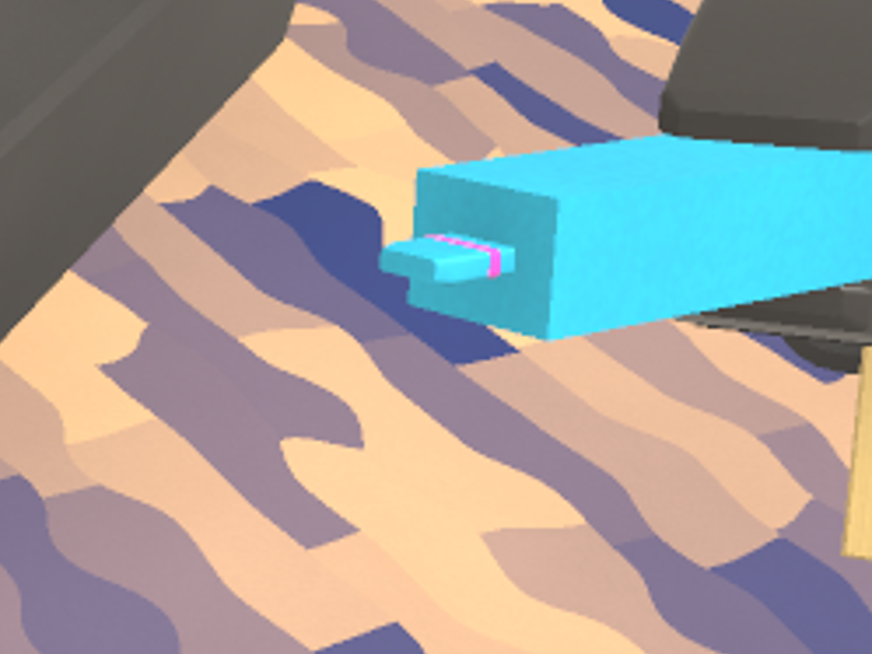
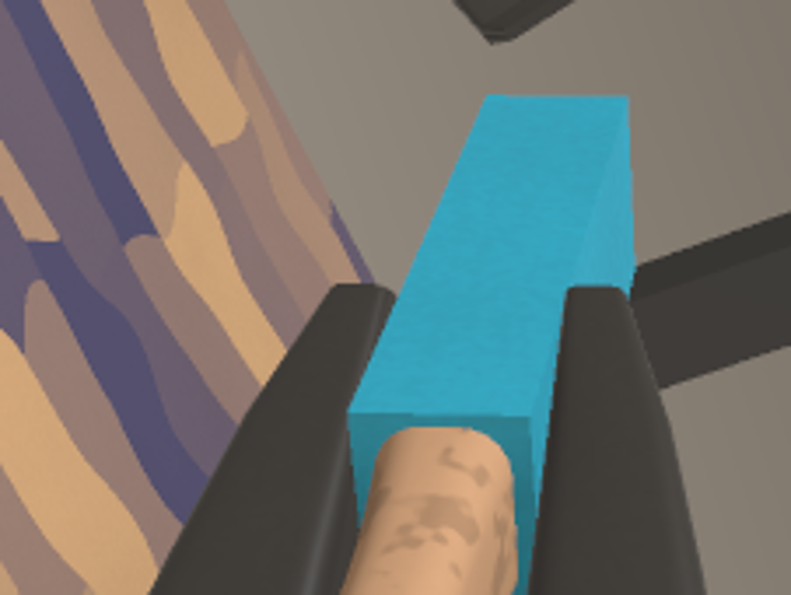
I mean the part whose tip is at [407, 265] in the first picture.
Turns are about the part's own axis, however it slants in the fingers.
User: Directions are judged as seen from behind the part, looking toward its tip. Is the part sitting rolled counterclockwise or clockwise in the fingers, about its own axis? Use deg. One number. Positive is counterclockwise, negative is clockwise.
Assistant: 0
